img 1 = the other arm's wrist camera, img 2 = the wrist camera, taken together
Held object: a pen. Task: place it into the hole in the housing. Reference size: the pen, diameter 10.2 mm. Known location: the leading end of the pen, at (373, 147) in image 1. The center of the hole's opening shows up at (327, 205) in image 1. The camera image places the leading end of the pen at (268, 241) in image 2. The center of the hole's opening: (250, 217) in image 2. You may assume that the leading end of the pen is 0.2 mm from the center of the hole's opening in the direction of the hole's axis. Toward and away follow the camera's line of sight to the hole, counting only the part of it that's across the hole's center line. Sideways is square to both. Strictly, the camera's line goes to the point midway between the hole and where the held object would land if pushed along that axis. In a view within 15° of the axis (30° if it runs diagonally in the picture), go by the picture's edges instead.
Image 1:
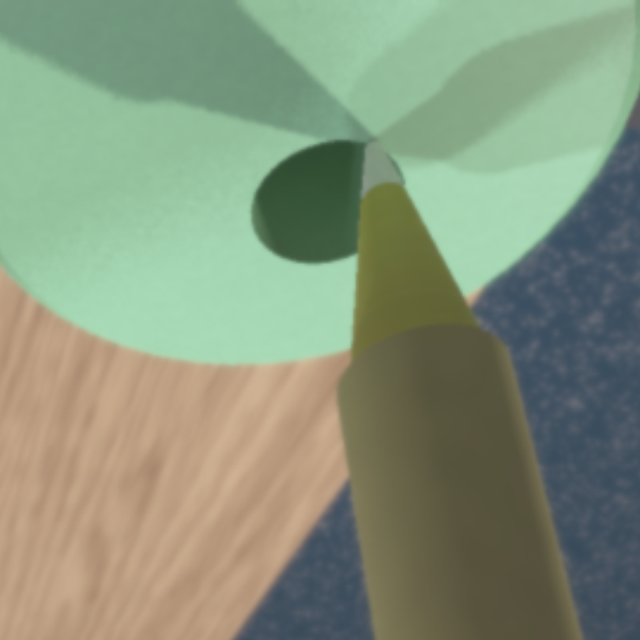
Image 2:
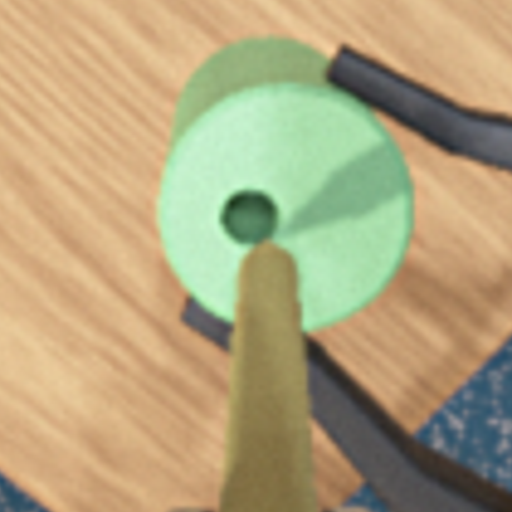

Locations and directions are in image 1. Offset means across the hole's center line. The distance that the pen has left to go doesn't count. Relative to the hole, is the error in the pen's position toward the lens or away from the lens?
Toward the lens

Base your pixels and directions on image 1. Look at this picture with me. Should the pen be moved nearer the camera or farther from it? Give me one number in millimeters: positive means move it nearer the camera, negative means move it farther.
-4 mm

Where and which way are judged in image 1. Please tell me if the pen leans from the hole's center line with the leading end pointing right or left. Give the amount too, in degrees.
1° left

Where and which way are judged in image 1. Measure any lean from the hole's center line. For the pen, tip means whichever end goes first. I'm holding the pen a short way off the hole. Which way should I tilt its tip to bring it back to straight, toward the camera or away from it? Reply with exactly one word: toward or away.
away

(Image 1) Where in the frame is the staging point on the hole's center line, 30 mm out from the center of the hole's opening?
(382, 549)

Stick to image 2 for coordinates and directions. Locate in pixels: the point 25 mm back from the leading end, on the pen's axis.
(268, 280)

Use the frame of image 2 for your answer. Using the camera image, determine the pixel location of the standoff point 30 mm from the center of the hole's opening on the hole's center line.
(255, 263)

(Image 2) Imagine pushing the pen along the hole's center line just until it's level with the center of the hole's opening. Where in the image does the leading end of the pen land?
(268, 240)

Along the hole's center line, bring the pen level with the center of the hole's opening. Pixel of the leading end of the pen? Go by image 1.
(372, 145)
